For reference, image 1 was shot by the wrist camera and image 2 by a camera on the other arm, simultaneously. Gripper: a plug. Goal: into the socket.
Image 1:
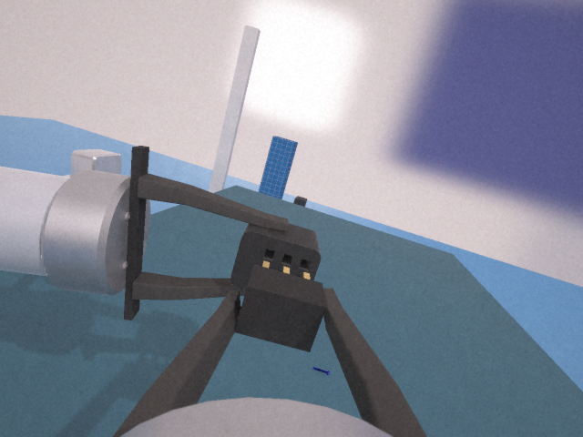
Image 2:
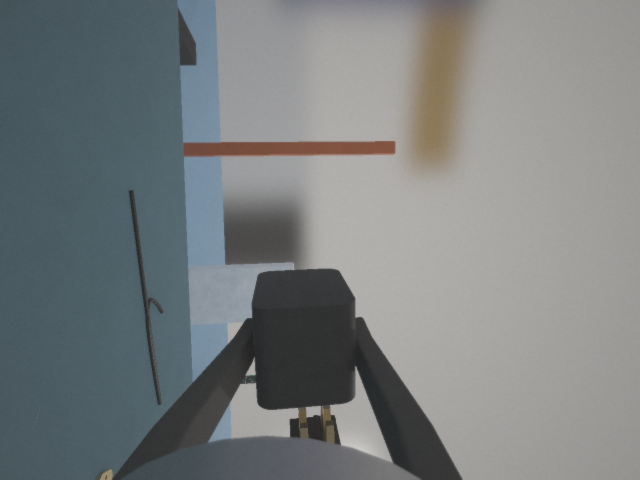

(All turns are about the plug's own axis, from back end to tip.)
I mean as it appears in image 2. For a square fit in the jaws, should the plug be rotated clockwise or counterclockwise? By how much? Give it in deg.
18° clockwise

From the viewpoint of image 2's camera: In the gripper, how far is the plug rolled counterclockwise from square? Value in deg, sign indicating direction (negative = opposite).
18

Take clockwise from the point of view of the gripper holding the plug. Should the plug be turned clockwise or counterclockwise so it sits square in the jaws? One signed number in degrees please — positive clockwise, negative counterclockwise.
-18

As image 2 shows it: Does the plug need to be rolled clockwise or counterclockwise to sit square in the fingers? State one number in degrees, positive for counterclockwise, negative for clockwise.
-18
